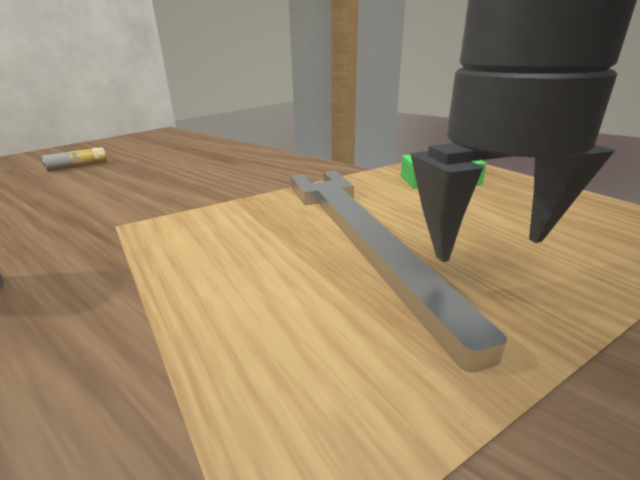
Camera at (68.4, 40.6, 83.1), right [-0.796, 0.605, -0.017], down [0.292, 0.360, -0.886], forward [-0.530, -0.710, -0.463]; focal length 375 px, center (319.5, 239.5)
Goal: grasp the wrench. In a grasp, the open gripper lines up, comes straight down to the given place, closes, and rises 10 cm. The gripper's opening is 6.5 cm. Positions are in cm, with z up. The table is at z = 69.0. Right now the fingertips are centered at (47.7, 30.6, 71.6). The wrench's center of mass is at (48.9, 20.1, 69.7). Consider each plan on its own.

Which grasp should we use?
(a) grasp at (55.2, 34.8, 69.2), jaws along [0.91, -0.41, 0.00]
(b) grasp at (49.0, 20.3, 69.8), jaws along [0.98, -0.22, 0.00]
(b)

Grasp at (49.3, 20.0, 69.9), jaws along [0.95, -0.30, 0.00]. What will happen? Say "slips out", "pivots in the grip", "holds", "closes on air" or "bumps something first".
holds

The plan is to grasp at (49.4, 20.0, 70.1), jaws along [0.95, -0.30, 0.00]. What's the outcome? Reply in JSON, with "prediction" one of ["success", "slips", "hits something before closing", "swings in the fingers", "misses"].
{"prediction": "success"}

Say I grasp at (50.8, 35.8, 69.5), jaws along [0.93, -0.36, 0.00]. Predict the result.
A finger hits the wrench on the way in.

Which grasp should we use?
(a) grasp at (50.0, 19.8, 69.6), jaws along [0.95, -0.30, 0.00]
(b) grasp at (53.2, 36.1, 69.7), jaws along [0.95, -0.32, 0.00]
(a)

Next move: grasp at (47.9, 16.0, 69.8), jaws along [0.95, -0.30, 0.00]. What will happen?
It swings in the fingers, since they grip too far from its center of mass.

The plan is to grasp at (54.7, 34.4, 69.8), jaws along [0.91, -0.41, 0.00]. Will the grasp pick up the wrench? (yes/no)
no

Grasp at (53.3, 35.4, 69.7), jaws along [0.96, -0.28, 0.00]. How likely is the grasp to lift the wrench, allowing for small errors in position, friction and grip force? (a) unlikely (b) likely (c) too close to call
a

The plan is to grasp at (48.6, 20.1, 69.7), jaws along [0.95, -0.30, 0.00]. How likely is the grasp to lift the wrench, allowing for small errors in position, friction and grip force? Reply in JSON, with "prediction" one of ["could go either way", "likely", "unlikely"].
{"prediction": "likely"}

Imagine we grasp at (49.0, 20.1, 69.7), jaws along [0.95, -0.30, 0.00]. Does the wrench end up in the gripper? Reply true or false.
true
